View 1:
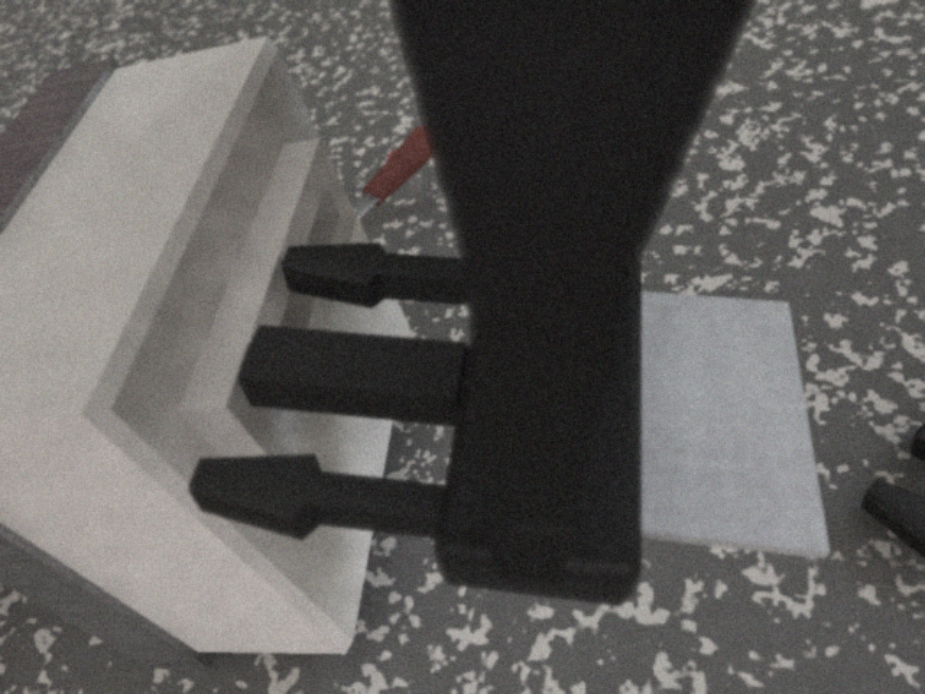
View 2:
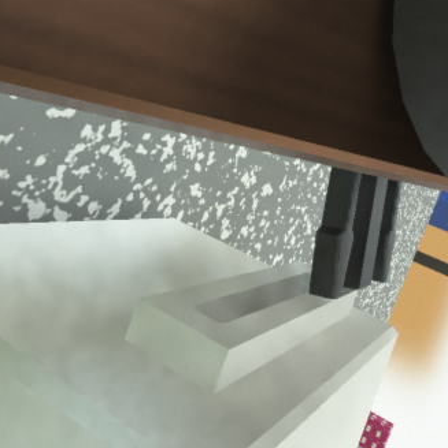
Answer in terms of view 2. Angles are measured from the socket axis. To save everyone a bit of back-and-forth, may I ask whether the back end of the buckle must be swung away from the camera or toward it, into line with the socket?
Toward
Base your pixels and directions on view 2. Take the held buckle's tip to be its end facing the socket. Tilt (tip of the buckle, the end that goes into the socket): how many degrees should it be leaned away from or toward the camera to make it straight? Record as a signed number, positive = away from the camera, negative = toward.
7°
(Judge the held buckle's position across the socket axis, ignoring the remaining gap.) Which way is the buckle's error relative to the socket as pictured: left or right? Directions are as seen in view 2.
Right
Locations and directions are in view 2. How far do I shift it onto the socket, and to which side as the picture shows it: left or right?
12.4 mm to the left
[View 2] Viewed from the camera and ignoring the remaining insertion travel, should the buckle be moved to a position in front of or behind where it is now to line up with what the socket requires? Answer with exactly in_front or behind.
in_front
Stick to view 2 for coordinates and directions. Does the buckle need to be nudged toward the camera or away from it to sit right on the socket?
Toward it
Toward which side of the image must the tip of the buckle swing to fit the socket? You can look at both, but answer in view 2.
Left
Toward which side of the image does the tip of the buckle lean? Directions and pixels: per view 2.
Right
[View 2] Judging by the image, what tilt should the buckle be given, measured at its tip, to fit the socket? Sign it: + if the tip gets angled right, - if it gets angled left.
-11°
